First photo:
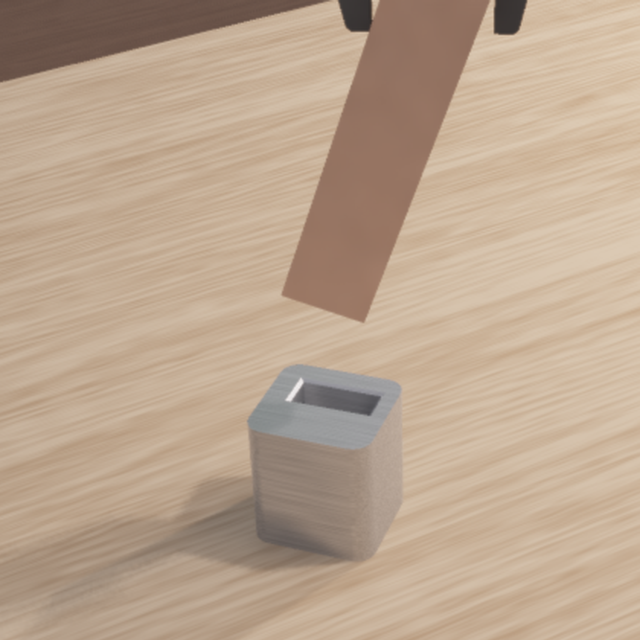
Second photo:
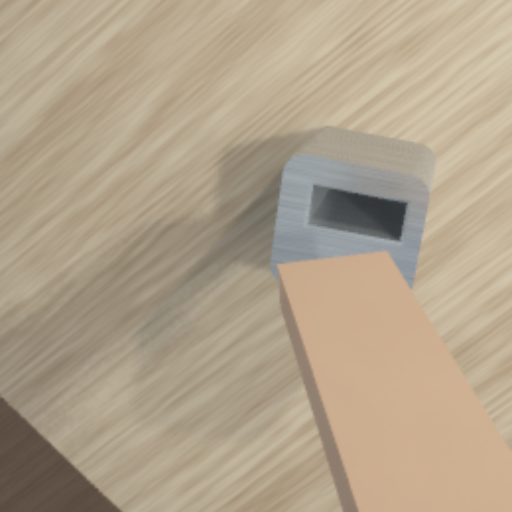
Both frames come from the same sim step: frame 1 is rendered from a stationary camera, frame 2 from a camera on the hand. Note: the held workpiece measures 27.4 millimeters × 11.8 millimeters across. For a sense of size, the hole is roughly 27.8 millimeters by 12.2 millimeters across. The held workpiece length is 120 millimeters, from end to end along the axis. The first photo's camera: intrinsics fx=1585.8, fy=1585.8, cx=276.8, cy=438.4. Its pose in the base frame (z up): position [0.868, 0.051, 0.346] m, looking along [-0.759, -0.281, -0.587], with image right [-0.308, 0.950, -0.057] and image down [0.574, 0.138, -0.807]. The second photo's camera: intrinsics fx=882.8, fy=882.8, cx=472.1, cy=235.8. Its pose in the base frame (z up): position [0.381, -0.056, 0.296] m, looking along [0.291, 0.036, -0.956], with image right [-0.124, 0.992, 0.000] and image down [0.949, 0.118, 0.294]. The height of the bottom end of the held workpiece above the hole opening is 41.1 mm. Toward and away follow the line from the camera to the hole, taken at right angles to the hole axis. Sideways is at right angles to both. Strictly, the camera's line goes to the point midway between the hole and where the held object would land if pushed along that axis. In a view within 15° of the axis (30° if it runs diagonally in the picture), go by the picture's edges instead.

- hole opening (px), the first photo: [335, 396]
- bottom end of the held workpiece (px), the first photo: [325, 298]
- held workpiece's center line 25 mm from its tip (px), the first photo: [347, 237]
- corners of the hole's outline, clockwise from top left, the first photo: [303, 379], [381, 393], [368, 414], [289, 399]
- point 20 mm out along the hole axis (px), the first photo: [333, 345]
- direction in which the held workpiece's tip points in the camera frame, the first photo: [-0.25, 0.68, 0.69]
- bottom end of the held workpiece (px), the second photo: [334, 278]
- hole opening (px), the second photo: [356, 214]
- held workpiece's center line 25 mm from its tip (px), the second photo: [355, 324]
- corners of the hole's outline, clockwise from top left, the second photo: [312, 185], [407, 203], [399, 242], [306, 225]
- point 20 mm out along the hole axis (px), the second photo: [347, 234]
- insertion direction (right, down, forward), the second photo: [0.00, -0.29, 0.96]
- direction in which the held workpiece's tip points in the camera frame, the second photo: [-0.33, -0.38, 0.87]
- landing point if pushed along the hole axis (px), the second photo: [355, 231]
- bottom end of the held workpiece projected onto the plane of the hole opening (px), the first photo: [330, 405]
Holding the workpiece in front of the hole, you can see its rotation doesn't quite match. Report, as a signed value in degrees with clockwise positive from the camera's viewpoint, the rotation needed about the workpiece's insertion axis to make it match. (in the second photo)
+11 degrees
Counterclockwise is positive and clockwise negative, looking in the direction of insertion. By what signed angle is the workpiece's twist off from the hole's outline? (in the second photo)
+11°
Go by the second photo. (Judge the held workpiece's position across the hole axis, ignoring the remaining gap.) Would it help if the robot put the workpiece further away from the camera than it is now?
No
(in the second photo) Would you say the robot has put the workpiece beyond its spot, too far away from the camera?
Yes
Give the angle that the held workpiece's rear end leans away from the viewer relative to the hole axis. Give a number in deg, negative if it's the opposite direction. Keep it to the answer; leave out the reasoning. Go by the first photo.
-10
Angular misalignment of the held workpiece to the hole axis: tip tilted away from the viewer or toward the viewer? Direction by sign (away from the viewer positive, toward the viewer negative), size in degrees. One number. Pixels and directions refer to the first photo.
10
